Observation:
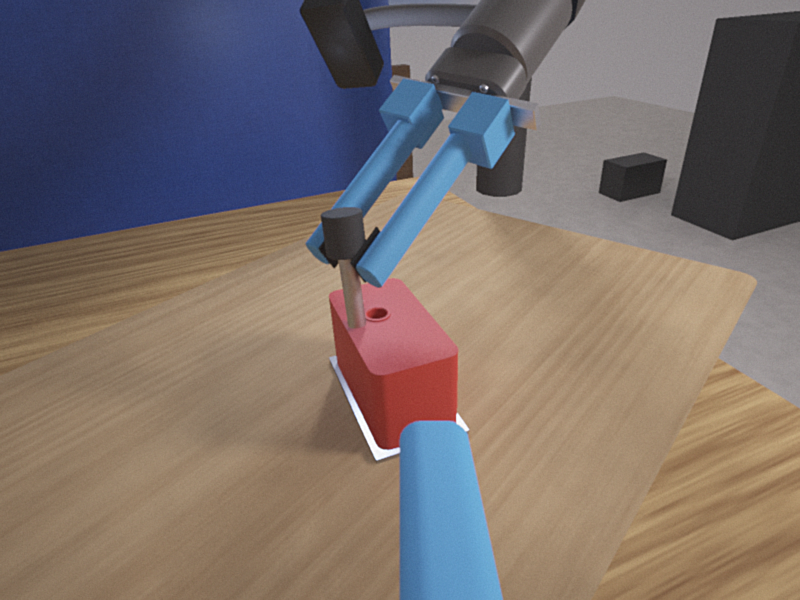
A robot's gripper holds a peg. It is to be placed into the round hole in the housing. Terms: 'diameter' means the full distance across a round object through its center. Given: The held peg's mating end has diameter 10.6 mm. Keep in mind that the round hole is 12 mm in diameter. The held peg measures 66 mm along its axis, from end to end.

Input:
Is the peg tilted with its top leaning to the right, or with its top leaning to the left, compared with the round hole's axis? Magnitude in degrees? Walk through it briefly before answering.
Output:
Tip at (357, 324)
50 mm back along its center line: (345, 241)
If it were straight, that would be at (349, 244)
The difference has a component of 4.0 px to the left
At about 1.89 px/mm, that's 4.0 / 1.89 = 2.1 mm
Its top leans asin(2.1 / 50) = 2° that way, so its tip points to the right
So: Left, 2°

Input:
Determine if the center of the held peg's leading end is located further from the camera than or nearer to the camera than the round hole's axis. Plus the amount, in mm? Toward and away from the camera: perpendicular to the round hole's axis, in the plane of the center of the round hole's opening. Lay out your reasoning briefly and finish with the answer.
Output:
Tip at (357, 324), round hole at (377, 313)
Gap along the axis ≈ 0.8 mm
Pushed straight in, it lands at (357, 325)
Its miss has a component of 10.7 px nearer to the camera
Scale that way ≈ 0.92 px/mm
Offset = 10.7 / 0.92 = 11.6 mm
So: Nearer, 11.6 mm

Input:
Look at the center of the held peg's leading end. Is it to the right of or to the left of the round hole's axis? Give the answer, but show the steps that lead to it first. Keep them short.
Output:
Tip at (357, 324), round hole at (377, 313)
Gap along the axis ≈ 0.8 mm
Pushed straight in, it lands at (357, 325)
Its miss has a component of 20.7 px to the left
Scale that way ≈ 1.71 px/mm
Offset = 20.7 / 1.71 = 12.1 mm
So: Left

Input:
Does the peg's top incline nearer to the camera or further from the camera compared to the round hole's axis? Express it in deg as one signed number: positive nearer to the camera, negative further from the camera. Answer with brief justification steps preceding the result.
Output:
If it were straight, the peg would be seen about 57° from end-on
It's seen about 64° from end-on
Its top leans 64 - 57 = 7° further from the camera, so its tip points nearer to the camera
So: -7
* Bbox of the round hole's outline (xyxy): [367, 307, 387, 318]
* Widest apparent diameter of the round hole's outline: 20 px
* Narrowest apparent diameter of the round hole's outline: 11 px
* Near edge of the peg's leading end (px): (357, 328)
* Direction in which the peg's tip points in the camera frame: [0.09, 0.91, 0.40]
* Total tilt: 7°
